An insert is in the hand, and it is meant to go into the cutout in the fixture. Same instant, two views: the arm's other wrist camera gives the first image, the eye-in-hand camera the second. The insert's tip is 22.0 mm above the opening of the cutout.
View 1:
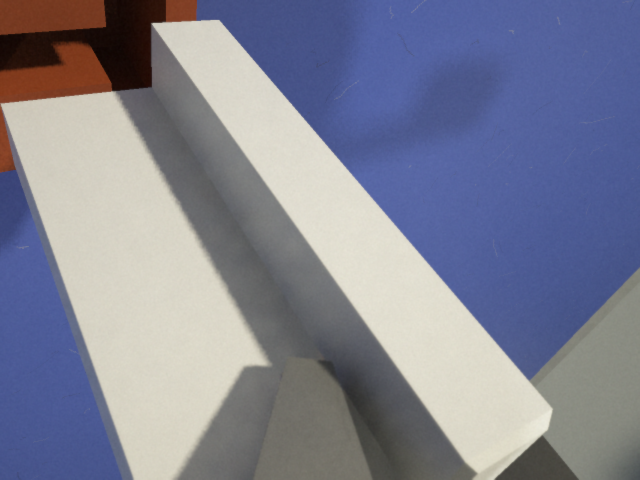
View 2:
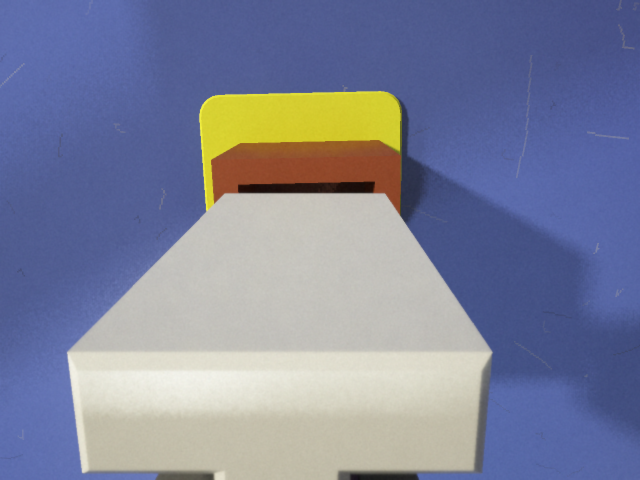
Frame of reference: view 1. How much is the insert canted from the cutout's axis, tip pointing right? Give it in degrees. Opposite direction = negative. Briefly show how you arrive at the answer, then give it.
Tip at (116, 117)
50 mm back along its center line: (226, 318)
If it were straight, that would be at (226, 318)
The difference has a component of 0.0 px left
At about 7.3 px/mm, that's 0.0 / 7.3 = 0.0 mm
Its tail end leans asin(0.0 / 50) = 0° that way
Answer: 0

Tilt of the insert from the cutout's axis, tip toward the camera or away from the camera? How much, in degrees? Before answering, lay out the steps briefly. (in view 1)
If it were straight, the insert would be seen about 37° from end-on
It's seen about 37° from end-on
Its tail end leans 37 - 37 = 0°
Answer: 0°

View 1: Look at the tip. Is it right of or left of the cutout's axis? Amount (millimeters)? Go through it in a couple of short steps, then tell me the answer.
Tip at (116, 117), cutout at (78, 58)
Gap along the axis ≈ 22.0 mm
Pushed straight in, it lands at (84, 57)
Its miss has a component of 5.8 px right
Scale that way ≈ 4.94 px/mm
Offset = 5.8 / 4.94 = 1.2 mm
Answer: right, 1.2 mm

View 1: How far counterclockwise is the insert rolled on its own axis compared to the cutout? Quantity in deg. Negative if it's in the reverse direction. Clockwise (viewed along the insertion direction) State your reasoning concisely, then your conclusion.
Across its tip, its midline runs from (14, 130) to (203, 105)
Matched to the cutout, that would run from (14, 132) to (204, 104)
So it's rolled about 1° clockwise
Answer: -1
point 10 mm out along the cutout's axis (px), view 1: (92, 84)
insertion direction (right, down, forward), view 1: [-0.50, -0.68, 0.53]
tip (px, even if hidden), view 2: (305, 268)
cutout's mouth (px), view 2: (308, 249)
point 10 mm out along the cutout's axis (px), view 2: (307, 259)
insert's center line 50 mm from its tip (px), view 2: (297, 364)
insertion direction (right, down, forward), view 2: [0.00, -0.25, 0.97]
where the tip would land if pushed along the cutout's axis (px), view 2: (307, 245)
